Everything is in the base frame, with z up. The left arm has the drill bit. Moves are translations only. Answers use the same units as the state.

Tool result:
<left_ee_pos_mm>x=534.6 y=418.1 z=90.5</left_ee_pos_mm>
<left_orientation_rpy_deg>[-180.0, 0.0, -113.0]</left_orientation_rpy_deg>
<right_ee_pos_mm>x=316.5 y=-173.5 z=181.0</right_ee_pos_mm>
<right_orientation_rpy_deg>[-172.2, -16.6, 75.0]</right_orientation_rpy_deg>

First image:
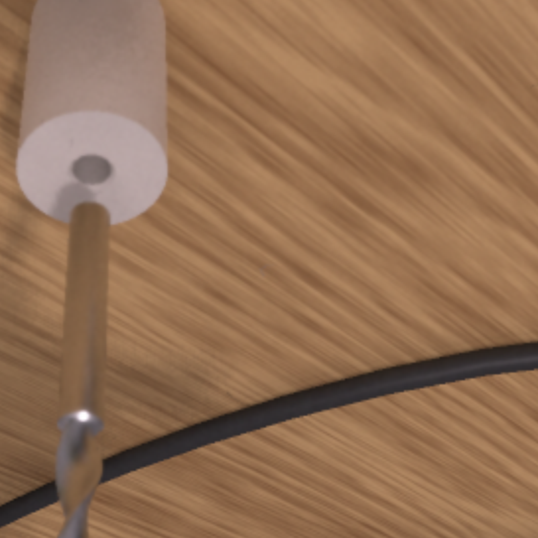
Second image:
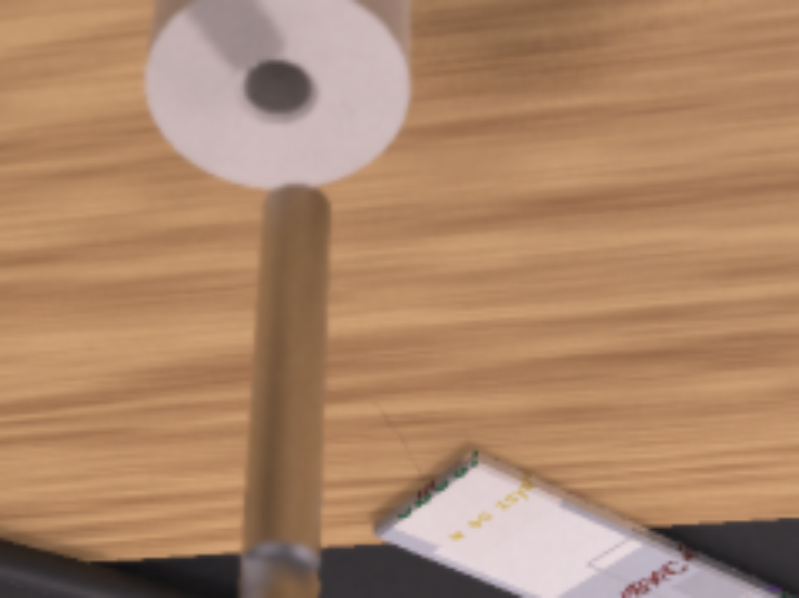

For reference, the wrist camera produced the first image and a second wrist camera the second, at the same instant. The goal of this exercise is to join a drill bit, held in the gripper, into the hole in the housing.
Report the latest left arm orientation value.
[-180.0, 0.0, -113.0]

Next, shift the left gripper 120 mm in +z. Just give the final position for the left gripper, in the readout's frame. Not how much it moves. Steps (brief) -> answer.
Now at x=534.6 y=418.1 z=90.5
Move by x=0.0 y=0.0 z=120.0
x: 534.6 + 0.0 = 534.6
y: 418.1 + 0.0 = 418.1
z: 90.5 + 120.0 = 210.5
Answer: x=534.6 y=418.1 z=210.5

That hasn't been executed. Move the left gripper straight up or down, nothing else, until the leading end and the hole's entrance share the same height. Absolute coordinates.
x=534.6 y=418.1 z=80.6
